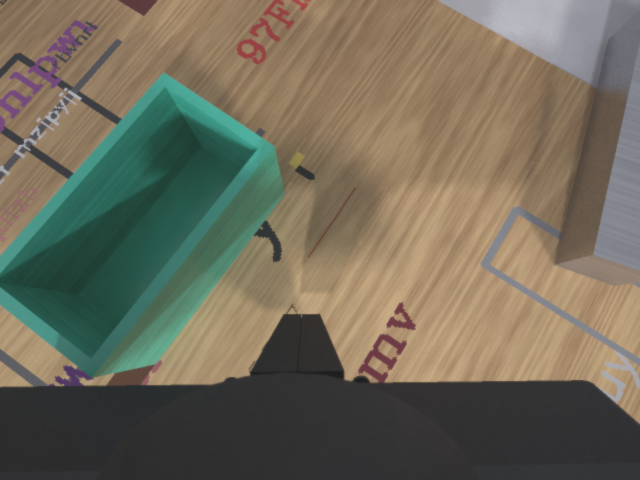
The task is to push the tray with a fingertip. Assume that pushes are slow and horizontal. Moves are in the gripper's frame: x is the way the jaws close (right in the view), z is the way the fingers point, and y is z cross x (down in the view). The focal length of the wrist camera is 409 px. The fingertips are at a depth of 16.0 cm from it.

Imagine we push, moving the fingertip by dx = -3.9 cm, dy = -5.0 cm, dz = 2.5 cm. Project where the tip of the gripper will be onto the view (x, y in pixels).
(209, 193)

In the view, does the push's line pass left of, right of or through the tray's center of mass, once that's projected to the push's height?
Right of it

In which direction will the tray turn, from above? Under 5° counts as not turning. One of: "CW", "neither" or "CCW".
CCW
